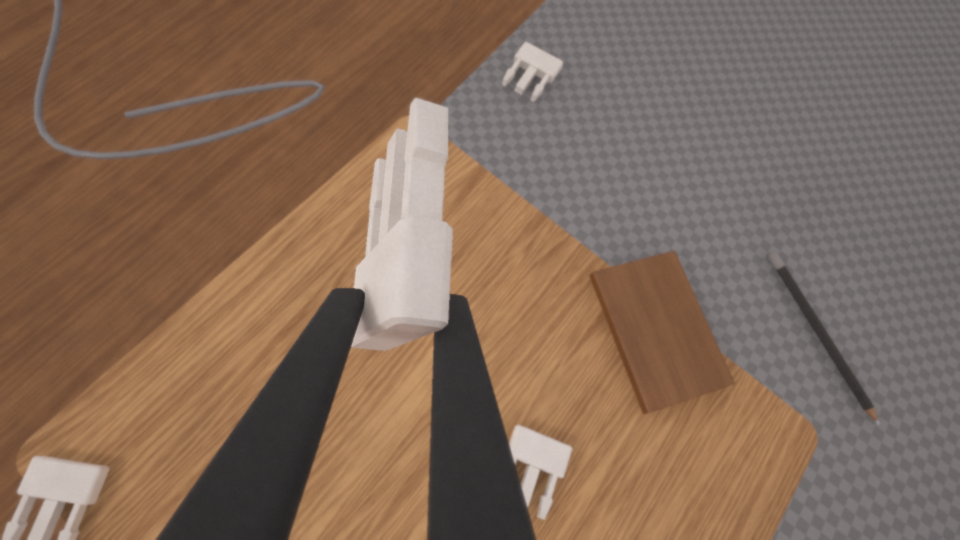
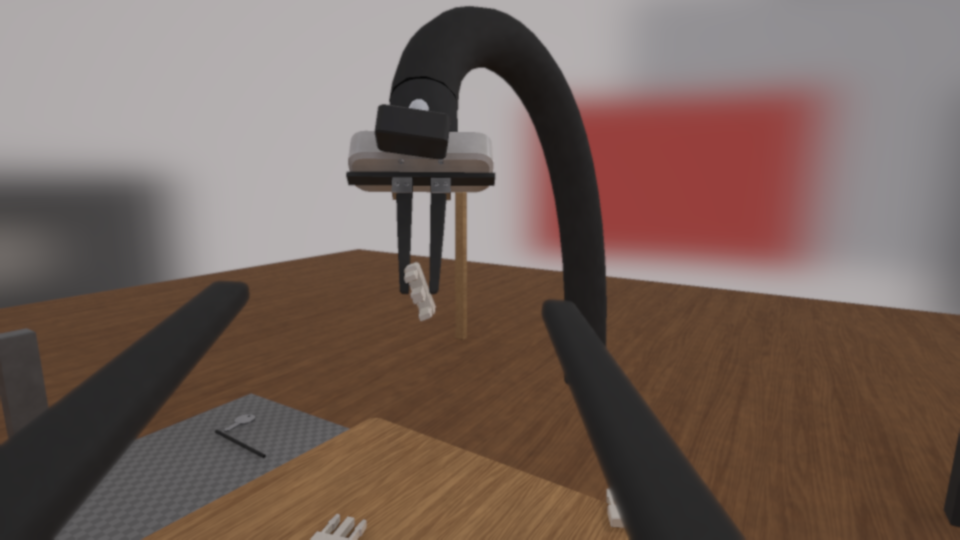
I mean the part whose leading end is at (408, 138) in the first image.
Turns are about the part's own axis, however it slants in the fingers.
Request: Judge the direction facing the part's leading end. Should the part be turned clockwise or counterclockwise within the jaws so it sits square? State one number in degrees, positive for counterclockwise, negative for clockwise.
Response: -20
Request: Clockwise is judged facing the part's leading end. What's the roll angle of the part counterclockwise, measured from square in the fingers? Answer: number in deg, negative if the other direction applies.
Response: 20
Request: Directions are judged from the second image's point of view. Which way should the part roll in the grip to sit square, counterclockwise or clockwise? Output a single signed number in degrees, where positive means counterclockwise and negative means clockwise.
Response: -20
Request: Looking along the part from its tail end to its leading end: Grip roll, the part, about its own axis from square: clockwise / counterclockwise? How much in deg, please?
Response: Clockwise, 20°
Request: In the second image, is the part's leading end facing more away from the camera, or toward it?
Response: Toward
